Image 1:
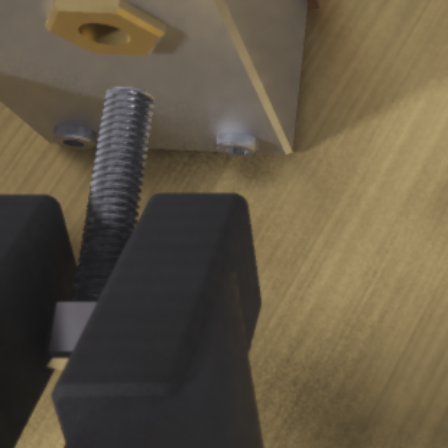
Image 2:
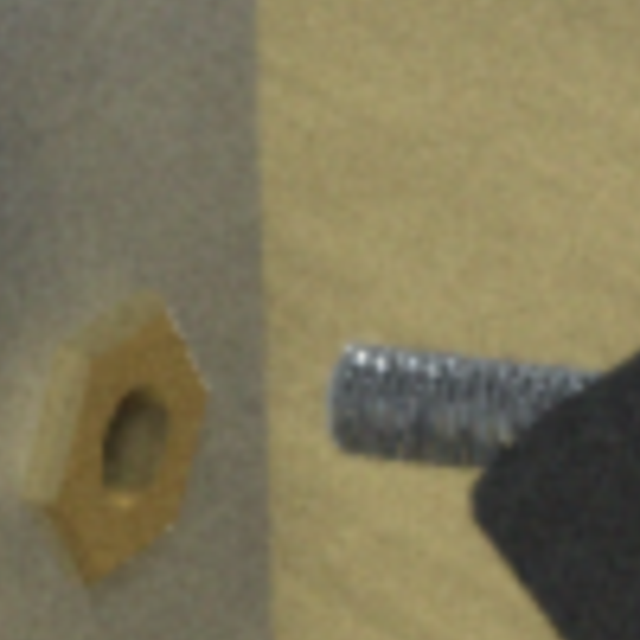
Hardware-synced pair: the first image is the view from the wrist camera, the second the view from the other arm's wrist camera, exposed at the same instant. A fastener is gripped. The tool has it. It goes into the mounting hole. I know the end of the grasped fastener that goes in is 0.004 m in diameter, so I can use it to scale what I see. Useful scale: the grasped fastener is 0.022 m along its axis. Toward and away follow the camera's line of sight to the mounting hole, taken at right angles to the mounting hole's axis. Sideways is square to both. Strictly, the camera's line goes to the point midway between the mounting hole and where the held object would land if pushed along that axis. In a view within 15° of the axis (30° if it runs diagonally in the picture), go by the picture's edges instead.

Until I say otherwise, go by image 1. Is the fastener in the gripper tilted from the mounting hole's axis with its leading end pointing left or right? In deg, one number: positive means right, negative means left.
-1
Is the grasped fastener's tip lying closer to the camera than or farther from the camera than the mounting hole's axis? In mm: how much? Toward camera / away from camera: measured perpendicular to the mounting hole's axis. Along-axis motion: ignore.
2.9 mm closer
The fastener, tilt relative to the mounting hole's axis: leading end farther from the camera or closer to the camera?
Farther
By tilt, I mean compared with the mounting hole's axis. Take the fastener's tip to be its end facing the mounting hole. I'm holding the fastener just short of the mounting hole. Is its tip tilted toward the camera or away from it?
Away from the camera.
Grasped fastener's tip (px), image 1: [130, 96]
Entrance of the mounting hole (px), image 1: [104, 34]
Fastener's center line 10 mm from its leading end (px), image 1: [113, 209]
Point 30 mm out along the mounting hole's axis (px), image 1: [40, 389]
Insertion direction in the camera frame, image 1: [0.04, -0.95, 0.32]
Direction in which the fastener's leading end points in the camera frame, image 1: [-0.01, -0.91, 0.41]
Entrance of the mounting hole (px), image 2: [135, 444]
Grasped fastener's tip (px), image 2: [351, 398]
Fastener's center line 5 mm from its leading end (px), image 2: [482, 414]
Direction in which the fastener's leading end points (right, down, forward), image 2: [-0.92, -0.14, 0.37]
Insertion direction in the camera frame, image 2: [-0.90, -0.25, 0.36]
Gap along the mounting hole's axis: 6.4 mm
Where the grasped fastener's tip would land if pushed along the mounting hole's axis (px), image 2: [192, 358]
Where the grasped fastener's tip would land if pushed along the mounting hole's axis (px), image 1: [141, 27]
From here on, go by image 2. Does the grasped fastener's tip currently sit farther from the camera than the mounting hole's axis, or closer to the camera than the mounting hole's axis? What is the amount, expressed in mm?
2.4 mm farther
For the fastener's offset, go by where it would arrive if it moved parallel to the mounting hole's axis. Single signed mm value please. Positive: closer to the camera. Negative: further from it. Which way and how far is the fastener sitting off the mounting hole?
-2.4
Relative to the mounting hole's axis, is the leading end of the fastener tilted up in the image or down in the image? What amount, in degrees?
7° down
